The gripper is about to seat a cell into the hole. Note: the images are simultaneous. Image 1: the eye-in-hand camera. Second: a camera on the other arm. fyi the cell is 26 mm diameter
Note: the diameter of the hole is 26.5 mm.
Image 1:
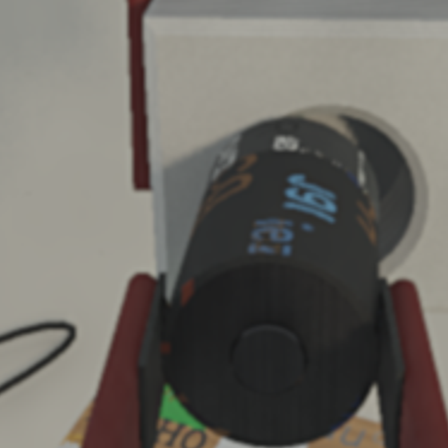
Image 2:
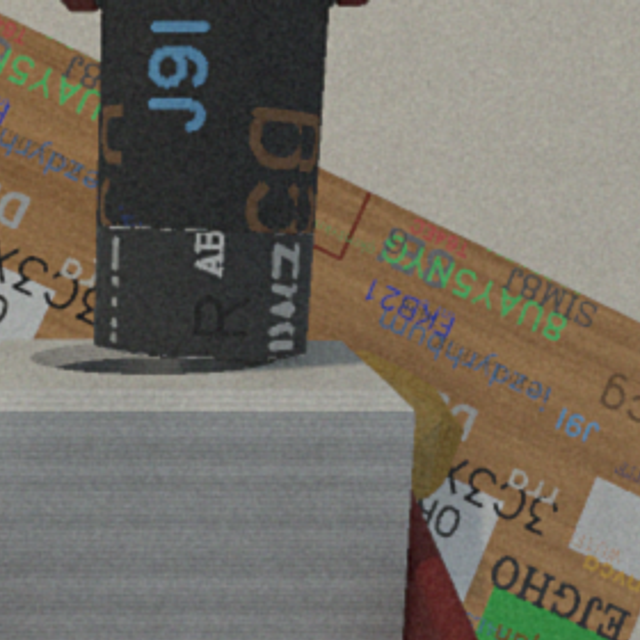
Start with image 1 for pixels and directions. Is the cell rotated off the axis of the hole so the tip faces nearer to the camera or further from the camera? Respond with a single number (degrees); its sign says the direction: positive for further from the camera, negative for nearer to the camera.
-2

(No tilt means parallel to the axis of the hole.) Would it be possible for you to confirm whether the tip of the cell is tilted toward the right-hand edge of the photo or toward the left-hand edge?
It is tilted toward the right-hand edge.

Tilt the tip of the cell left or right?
Left

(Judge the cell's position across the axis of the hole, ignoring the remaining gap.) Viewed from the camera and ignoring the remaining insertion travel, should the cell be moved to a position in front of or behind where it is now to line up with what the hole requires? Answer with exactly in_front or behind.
behind

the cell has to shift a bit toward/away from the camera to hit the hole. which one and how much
away, 0.7 mm
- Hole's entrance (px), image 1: (329, 203)
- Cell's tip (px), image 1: (292, 200)
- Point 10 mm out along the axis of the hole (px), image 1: (330, 226)
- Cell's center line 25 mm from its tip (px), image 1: (282, 268)
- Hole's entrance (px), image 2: (154, 356)
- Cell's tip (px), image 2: (199, 349)
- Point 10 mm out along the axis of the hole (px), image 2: (153, 273)
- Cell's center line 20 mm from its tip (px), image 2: (207, 179)
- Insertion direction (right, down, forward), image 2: [0.00, 0.96, 0.28]
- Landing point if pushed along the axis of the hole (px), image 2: (199, 357)
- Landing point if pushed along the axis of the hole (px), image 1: (292, 198)

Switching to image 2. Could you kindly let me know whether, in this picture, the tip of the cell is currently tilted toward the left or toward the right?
The tip is tilted toward the left.

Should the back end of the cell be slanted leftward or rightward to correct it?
It should be slanted leftward.
